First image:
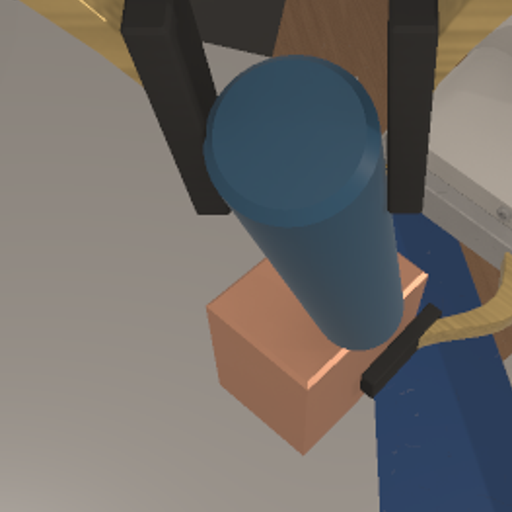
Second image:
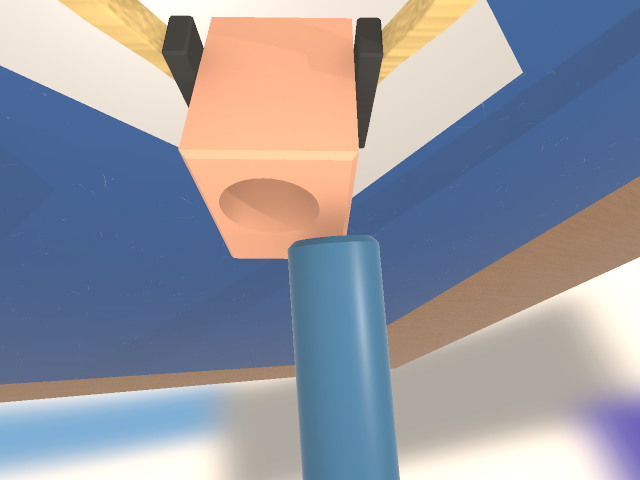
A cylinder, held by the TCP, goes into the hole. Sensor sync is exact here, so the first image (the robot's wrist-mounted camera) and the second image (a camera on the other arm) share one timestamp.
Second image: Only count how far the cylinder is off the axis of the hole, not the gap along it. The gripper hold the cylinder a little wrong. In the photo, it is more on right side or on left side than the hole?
Right side
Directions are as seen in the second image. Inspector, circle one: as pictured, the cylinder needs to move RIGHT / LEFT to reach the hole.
Left
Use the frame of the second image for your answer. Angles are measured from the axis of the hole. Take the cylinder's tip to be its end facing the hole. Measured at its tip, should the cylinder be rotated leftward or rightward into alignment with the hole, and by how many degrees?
Rightward, 6°
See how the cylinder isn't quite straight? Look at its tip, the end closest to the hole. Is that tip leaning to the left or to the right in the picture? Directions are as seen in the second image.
Left
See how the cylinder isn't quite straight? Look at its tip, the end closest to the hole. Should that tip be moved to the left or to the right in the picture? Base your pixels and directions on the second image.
Right
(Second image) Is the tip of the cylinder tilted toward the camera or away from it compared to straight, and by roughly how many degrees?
Toward the camera, 22°
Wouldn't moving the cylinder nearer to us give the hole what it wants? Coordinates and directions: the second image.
Yes
